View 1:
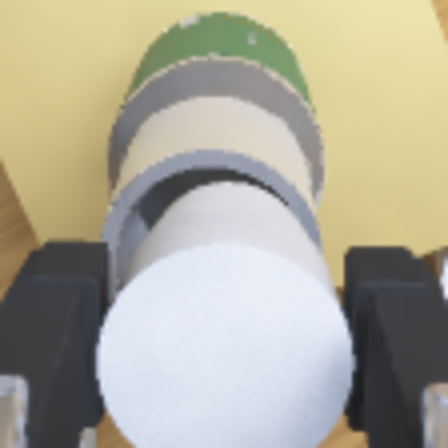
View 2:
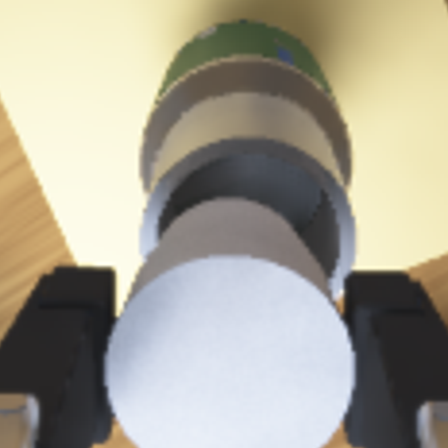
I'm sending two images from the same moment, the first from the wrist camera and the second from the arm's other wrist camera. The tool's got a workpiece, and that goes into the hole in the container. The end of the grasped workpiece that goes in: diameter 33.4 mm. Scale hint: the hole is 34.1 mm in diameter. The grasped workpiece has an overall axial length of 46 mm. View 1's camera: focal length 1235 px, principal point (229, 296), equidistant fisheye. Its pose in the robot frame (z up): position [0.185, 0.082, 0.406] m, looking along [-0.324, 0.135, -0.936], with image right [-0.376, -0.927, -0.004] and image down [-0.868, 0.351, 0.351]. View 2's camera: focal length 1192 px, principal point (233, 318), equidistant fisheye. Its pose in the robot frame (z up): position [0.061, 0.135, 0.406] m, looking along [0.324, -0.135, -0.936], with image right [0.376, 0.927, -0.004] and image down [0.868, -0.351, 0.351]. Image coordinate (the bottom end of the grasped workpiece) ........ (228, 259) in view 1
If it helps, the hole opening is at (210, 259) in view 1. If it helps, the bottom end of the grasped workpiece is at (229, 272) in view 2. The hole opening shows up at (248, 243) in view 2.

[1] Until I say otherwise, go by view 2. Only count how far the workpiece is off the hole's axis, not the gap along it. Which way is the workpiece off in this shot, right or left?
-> It's off to the left.
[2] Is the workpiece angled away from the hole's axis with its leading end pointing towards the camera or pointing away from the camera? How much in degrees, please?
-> 0°
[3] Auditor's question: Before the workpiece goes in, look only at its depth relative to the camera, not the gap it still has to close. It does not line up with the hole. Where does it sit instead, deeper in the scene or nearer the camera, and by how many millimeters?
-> Deeper in the scene, 3 mm
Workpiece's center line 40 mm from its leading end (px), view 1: (225, 350)
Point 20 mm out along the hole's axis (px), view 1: (208, 299)
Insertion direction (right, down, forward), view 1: [0.00, -0.35, 0.94]
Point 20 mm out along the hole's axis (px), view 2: (249, 278)
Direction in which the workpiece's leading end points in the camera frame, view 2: [0.00, -0.35, 0.94]
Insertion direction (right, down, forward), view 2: [0.00, -0.35, 0.94]
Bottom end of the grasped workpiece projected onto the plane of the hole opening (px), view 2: (230, 258)
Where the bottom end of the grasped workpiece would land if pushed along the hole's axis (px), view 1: (228, 244)
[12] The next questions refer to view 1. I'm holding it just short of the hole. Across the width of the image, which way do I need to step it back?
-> To the left.
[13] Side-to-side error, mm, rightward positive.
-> 3 mm
